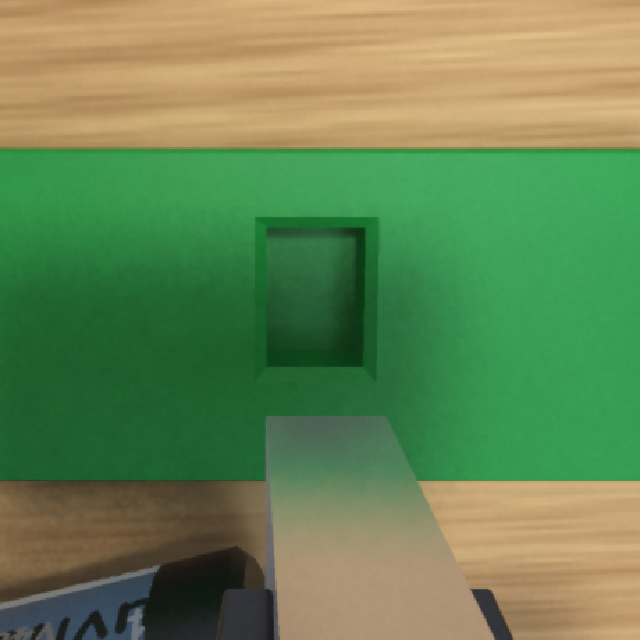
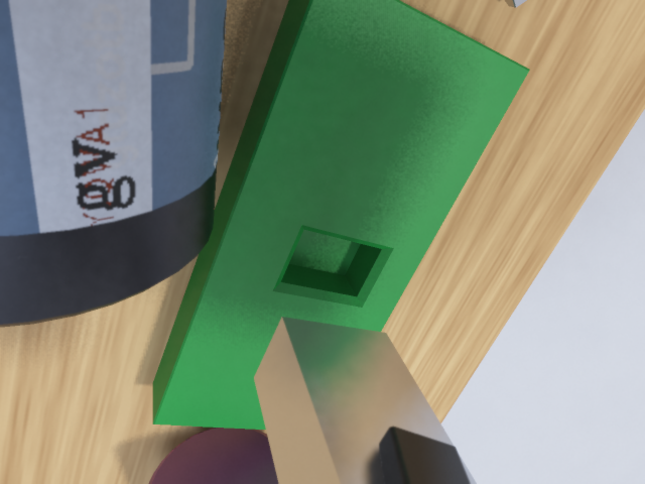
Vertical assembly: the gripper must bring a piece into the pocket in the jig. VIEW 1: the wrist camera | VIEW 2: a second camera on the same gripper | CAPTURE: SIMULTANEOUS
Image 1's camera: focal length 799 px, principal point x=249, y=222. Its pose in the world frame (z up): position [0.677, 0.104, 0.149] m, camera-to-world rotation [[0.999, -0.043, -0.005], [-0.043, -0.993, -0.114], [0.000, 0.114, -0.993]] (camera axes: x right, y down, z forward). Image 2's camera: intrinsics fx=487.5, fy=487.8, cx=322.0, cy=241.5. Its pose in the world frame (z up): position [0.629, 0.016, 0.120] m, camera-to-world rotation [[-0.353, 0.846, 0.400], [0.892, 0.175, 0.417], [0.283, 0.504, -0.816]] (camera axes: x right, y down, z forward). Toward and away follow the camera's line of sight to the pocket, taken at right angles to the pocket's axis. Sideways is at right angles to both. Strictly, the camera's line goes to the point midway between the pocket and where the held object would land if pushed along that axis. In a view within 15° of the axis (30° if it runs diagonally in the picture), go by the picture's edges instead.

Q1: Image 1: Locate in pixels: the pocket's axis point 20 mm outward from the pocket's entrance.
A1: x=328, y=329
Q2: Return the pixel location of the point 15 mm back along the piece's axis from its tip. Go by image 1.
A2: x=337, y=563
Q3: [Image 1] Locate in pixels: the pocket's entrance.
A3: x=316, y=300
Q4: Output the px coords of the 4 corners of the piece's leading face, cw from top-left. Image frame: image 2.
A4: x=283, y=318, x=377, y=332, x=351, y=379, x=259, y=370
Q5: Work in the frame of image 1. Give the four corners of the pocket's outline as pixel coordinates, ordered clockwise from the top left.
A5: x=266, y=228, x=367, y=228, x=364, y=370, x=266, y=370
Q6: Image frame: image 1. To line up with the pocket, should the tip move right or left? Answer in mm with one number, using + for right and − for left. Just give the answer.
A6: 7
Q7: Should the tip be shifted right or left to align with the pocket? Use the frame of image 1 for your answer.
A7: right
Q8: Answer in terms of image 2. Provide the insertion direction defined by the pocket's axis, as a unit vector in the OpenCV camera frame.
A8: [-0.28, -0.50, 0.82]
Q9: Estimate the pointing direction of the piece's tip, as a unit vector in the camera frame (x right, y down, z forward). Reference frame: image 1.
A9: [0.00, -0.11, 0.99]
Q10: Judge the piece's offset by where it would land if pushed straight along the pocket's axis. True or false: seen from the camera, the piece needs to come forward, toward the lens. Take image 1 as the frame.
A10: True
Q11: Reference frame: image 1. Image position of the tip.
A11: x=323, y=499
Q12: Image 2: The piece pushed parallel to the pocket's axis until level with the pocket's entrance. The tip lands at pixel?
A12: x=279, y=250
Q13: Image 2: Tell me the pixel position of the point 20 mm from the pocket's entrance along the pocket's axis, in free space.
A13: x=359, y=315
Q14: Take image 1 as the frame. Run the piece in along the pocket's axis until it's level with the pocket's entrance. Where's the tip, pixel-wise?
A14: x=303, y=399
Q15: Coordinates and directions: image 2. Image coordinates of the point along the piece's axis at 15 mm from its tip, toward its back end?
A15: x=345, y=413
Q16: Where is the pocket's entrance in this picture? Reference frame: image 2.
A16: x=334, y=269
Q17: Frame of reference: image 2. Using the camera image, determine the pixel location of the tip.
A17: x=320, y=351
